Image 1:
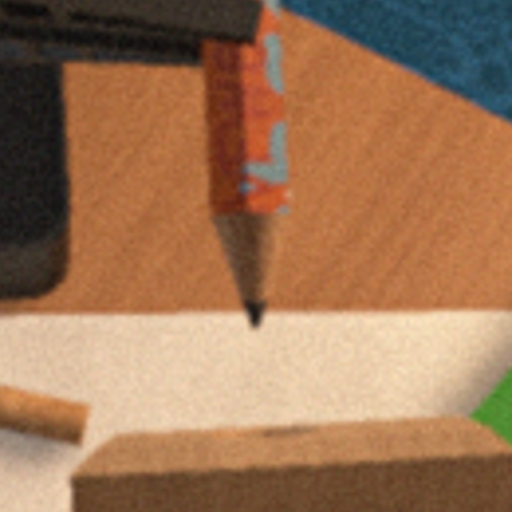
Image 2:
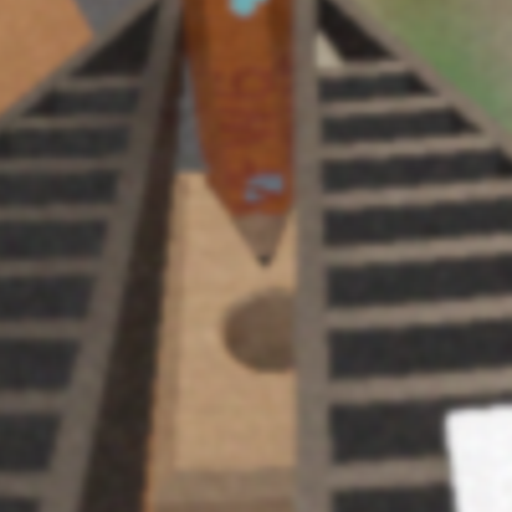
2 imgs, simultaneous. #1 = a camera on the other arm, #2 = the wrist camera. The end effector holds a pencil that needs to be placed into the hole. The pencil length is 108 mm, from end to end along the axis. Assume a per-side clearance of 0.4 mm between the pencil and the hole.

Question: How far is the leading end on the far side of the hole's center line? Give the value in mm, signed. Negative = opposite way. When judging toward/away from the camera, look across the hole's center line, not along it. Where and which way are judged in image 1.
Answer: 0.1
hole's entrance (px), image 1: (264, 432)
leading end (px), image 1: (255, 329)
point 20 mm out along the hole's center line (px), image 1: (254, 251)
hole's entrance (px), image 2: (273, 330)
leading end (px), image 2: (265, 265)
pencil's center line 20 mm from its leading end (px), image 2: (251, 127)
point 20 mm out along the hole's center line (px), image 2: (260, 207)
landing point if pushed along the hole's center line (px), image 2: (272, 332)
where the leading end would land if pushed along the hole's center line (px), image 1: (261, 432)
